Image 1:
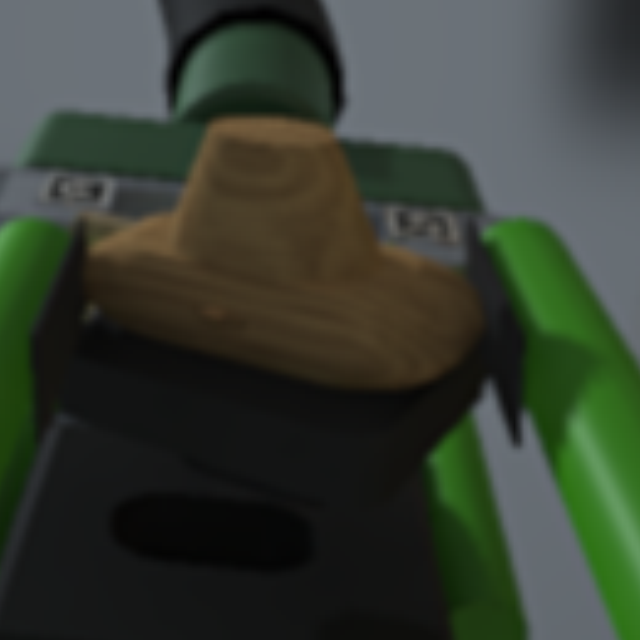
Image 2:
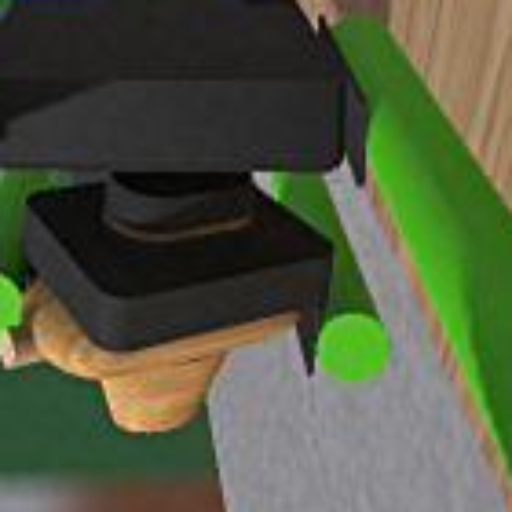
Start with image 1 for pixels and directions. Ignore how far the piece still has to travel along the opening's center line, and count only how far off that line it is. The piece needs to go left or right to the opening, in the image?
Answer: Left
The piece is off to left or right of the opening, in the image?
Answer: Right
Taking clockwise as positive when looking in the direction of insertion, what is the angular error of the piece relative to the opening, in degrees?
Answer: 30°
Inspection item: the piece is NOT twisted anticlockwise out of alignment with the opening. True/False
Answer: True
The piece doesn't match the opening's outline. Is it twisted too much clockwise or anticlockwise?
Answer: clockwise
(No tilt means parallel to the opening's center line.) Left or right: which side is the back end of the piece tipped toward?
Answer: Left
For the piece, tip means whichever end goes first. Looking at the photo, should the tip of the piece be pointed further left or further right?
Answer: It should be pointed further left.
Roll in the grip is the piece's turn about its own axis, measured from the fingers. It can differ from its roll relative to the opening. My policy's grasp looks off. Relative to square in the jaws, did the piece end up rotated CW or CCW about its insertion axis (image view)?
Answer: CW
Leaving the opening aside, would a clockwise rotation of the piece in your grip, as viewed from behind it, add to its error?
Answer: Yes
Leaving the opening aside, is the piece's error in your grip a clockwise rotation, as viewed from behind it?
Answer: Yes
